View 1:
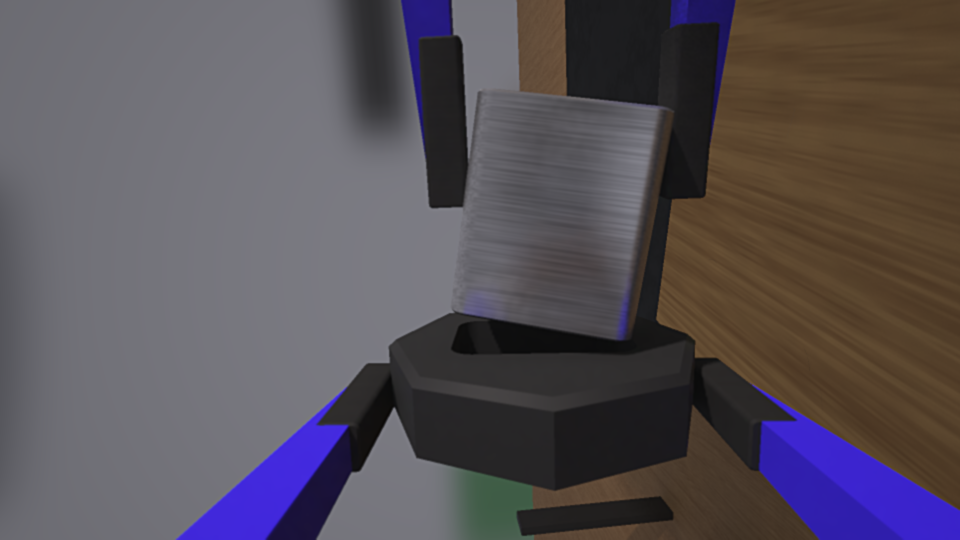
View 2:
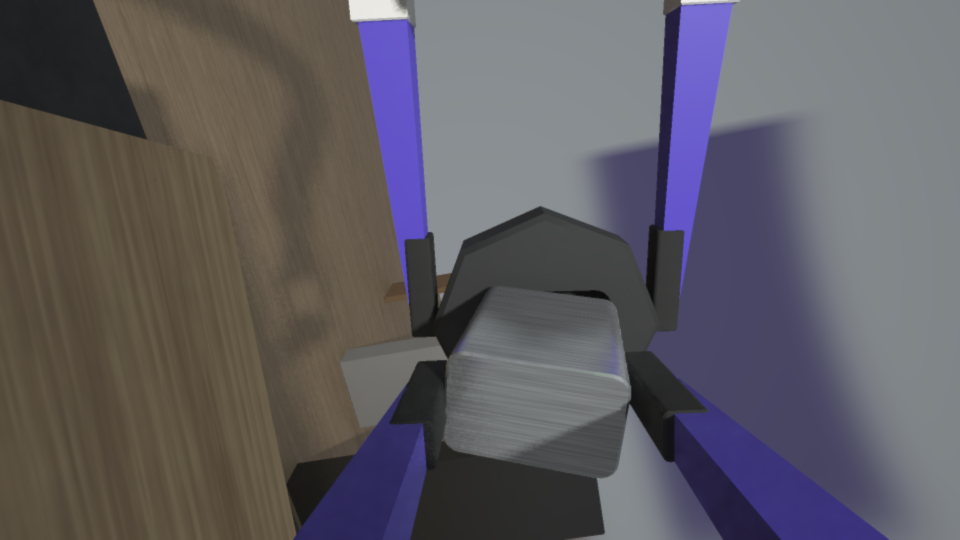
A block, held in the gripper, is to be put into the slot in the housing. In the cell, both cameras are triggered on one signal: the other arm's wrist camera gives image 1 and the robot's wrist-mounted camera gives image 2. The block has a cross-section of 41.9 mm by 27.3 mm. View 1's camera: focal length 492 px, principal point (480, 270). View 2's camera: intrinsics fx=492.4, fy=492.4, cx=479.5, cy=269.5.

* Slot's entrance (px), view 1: (540, 334)
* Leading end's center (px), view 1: (540, 314)
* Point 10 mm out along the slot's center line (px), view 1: (539, 296)
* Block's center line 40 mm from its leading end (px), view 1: (565, 151)
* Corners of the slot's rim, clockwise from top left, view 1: (460, 321), (614, 318), (642, 351), (448, 355)
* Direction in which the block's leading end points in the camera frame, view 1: [-0.13, 0.98, 0.17]
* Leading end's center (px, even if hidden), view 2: (546, 331)
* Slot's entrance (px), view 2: (544, 332)
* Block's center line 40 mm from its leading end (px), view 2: (535, 394)
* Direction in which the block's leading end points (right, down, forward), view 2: [0.20, -0.28, 0.94]
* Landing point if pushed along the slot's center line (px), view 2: (544, 324)
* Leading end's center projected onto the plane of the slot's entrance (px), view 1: (540, 338)

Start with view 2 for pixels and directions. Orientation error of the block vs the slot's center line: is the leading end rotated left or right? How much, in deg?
Right, 9°

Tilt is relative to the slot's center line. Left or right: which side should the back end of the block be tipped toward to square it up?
Right

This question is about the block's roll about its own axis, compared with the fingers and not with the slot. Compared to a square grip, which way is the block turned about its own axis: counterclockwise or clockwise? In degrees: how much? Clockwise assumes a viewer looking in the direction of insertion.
Clockwise, 8°

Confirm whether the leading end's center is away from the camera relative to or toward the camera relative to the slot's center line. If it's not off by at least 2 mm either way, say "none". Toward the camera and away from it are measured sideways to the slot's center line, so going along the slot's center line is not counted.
Toward

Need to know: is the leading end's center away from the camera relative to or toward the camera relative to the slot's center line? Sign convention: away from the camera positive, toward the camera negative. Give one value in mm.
-3.1

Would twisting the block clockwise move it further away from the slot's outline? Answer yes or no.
Yes

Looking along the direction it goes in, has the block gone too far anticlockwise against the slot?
No

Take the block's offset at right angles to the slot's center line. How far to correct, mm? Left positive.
0.8 mm
